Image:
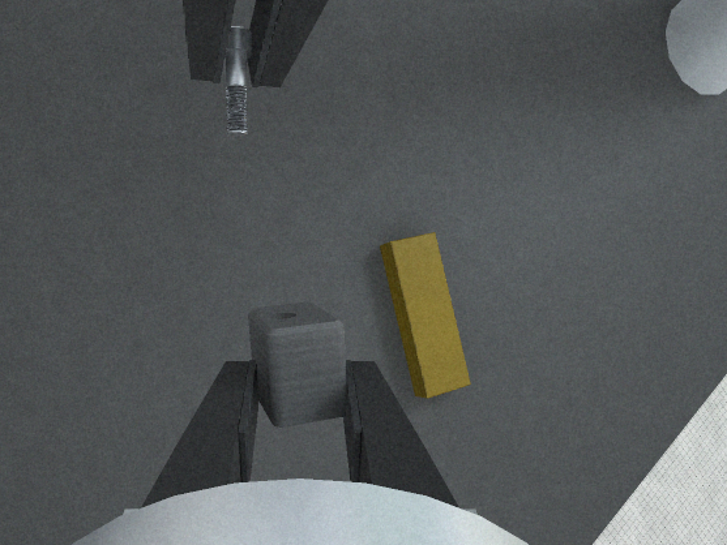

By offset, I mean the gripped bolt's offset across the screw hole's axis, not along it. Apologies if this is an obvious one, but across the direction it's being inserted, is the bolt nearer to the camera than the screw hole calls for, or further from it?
further
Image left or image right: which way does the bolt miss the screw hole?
Image left
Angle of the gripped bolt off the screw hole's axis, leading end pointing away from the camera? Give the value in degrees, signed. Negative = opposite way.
-7
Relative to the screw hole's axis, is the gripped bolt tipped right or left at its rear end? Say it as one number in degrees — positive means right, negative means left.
4
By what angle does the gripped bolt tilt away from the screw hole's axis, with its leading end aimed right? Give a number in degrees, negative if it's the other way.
-4
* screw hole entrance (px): (283, 315)
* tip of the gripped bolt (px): (237, 134)
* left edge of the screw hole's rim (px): (270, 316)
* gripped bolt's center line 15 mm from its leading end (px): (236, 79)
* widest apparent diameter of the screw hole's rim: 26 px
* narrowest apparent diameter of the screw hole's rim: 6 px
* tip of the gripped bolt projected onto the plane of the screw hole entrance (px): (250, 298)
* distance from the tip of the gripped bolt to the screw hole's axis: 26.5 mm
